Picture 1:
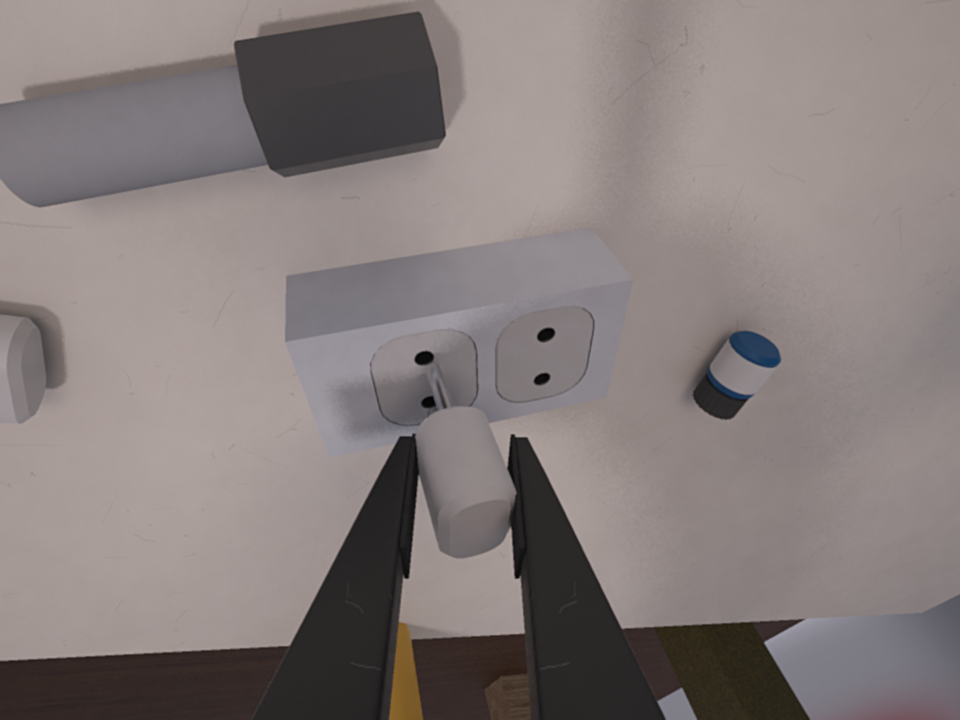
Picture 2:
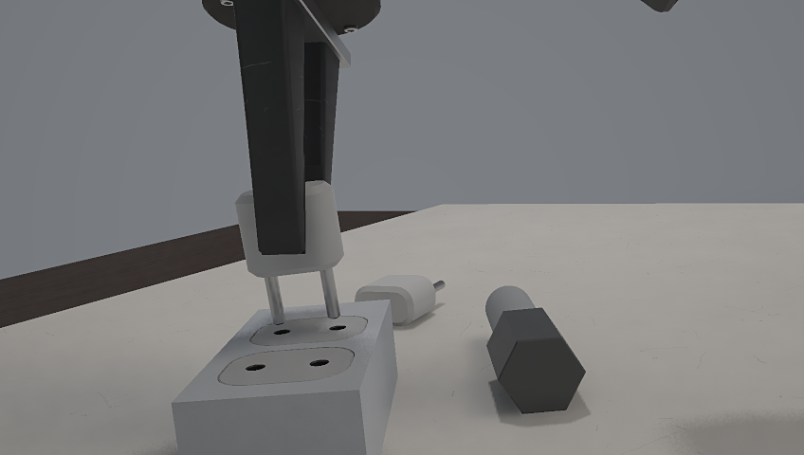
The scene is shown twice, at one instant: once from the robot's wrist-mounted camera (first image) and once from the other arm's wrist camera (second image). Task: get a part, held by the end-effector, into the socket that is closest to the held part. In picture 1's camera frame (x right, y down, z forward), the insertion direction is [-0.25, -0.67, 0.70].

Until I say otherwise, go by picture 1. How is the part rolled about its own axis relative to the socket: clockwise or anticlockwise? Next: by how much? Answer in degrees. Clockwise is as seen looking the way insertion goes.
3° clockwise

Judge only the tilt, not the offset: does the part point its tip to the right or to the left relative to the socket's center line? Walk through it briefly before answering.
Tip at [433, 390]
30 mm back along its center line: [461, 476]
If it were straight, that would be at [455, 474]
The difference has a component of 5.5 px to the right
At about 3.95 px/mm, that's 5.5 / 3.95 = 1.4 mm
Its back end leans asin(1.4 / 30) = 3° that way, so its tip points to the left
Final answer: Left

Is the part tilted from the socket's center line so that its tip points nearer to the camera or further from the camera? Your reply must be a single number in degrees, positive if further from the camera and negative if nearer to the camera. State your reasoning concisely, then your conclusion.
Tip at [433, 390]
30 mm back along its center line: [461, 476]
If it were straight, that would be at [455, 474]
The difference has a component of 3.5 px further from the camera
At about 2.18 px/mm, that's 3.5 / 2.18 = 1.6 mm
Its back end leans asin(1.6 / 30) = 3° that way, so its tip points nearer to the camera
Final answer: -3

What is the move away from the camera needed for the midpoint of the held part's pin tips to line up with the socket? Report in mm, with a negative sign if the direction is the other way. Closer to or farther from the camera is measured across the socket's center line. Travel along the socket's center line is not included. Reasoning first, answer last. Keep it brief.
Picture 1: tip at [433, 390], socket at [427, 381]
Picture 2: tip at [306, 320], socket at [309, 329]
Let g be the gap along the axis, d the offset away from picture 1's camera, and s the offset to the right in picture 1
s ≈ 1.0 mm
In picture 1 it looks 3.0 mm out along the axis: 0.72 g + 0.69 d = 3.0
In picture 2 it looks -0.6 mm across the axis (right is positive): -0.99 d - 0.12 s = -0.6
Solving: g = 3.7 mm, d = 0.5 mm
Final answer: -0.5

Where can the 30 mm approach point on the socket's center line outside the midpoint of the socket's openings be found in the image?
[448, 463]

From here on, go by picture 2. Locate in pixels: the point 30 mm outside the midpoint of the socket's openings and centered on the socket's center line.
[299, 242]

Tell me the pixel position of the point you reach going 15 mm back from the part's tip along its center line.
[299, 277]

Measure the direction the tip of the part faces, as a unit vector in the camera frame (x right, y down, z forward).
[0.15, 0.97, 0.20]

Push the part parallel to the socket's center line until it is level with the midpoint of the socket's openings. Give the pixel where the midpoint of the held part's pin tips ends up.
[308, 330]

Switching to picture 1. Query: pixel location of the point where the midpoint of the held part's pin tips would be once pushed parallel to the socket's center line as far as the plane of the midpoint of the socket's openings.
[430, 381]

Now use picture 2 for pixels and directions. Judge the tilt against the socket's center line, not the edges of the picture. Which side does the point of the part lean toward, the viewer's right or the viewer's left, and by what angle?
The viewer's right, 3°
